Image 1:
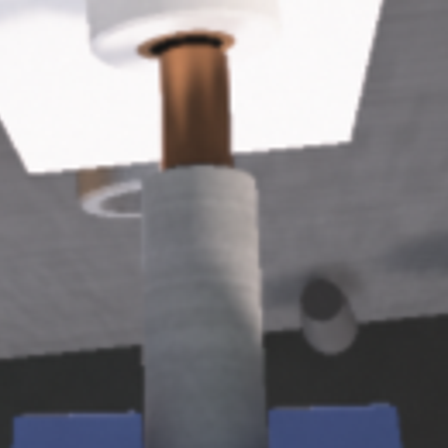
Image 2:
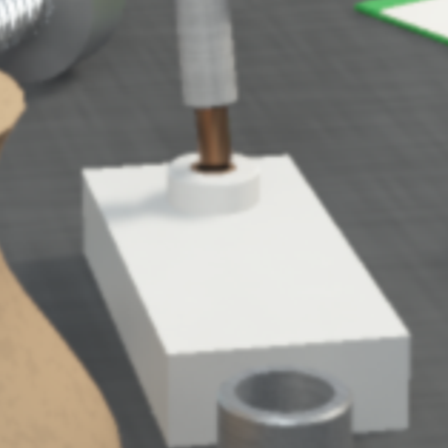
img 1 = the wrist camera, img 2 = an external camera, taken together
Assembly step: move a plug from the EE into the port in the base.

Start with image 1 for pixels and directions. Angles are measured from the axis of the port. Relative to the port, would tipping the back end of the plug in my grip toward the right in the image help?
Yes
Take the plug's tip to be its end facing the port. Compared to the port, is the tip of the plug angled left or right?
Right.
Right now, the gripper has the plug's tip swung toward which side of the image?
Right
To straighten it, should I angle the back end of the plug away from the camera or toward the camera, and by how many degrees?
Away from the camera, 6 degrees
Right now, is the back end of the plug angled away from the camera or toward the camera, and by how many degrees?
Toward the camera, 6 degrees
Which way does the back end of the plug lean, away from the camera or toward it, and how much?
Toward the camera, 6 degrees.
